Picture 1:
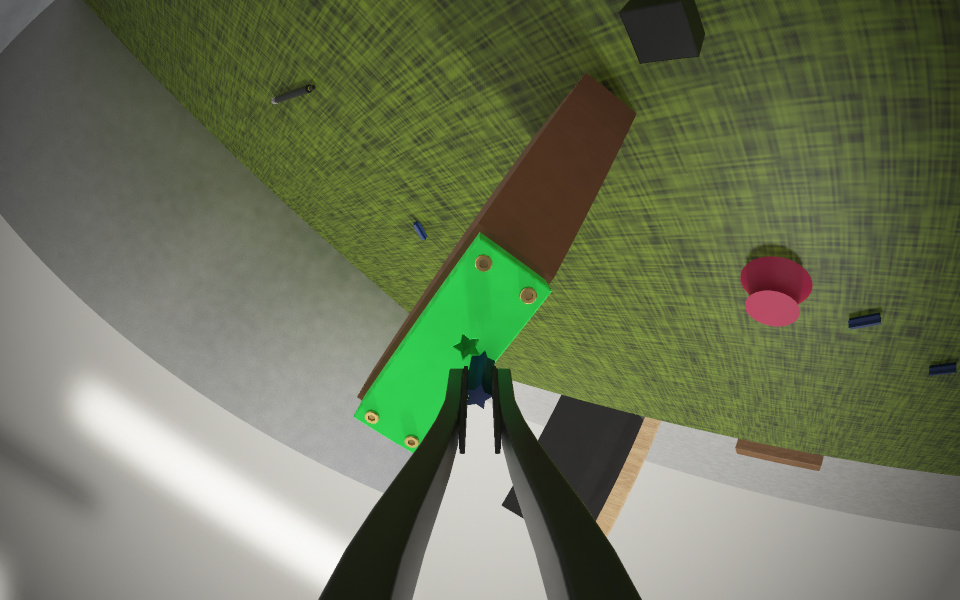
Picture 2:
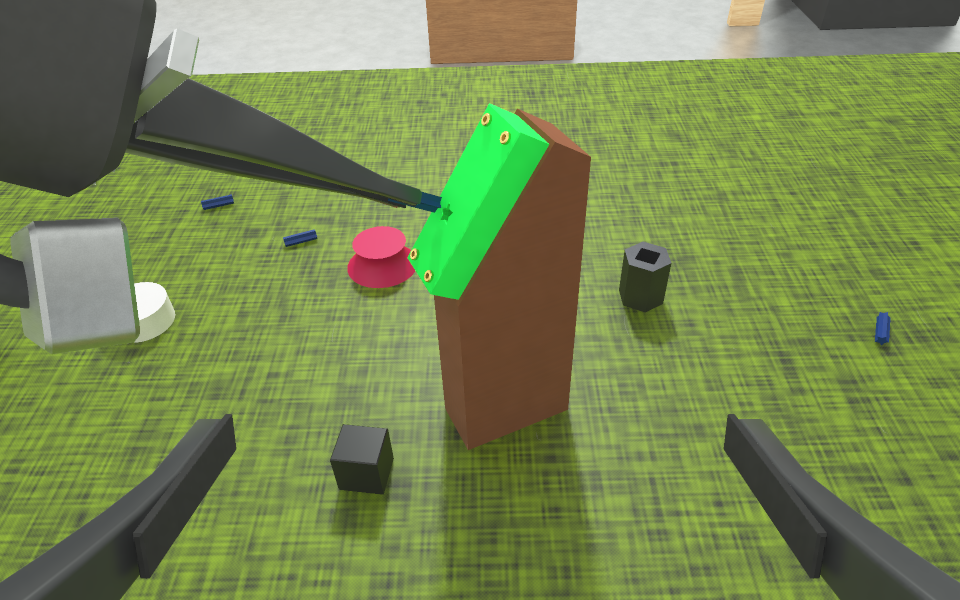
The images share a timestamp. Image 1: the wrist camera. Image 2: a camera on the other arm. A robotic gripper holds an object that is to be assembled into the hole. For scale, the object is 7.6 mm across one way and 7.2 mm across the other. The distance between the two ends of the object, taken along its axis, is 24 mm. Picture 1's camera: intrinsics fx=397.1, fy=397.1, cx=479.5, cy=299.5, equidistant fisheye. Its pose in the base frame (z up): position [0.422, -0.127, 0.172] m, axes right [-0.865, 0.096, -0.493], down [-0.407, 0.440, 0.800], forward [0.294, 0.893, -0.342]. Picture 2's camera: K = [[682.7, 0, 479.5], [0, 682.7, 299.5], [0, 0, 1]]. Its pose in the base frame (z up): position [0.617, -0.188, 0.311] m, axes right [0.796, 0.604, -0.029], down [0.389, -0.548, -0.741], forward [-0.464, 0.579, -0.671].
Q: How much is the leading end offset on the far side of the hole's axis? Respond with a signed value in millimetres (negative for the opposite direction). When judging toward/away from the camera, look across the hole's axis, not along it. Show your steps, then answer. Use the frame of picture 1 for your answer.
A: Picture 1: leading end at (482, 361), hole at (467, 346)
Picture 2: leading end at (437, 203), hole at (445, 213)
Let g be the gap along the axis, d the offset away from picture 1's camera, and s the offset to the right in picture 1
s ≈ 5.0 mm
In picture 1 it looks 4.2 mm out along the axis: 0.38 g + 0.92 d - 0.05 s = 4.2
In picture 2 it looks 4.8 mm out along the axis: 0.83 g + 0.1 d + 0.54 s = 4.8
Solving: g = 2.0 mm, d = 4.0 mm
Answer: 4.0

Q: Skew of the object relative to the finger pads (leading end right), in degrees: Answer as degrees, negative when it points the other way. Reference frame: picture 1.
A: 3

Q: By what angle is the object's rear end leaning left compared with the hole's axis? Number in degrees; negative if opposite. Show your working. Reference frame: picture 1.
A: Leading end at (482, 361)
20 mm back along its center line: (478, 389)
If it were straight, that would be at (482, 391)
The difference has a component of 3.6 px left
At about 3.67 px/mm, that's 3.6 / 3.67 = 1.0 mm
Its rear end leans asin(1.0 / 20) = 3° that way, so its leading end points right
Answer: 3
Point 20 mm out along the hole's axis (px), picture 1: (464, 374)
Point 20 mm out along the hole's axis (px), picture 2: (406, 202)
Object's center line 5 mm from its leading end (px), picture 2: (427, 201)
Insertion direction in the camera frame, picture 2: [0.77, 0.15, 0.62]
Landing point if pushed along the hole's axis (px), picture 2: (440, 204)
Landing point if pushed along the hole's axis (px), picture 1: (482, 358)
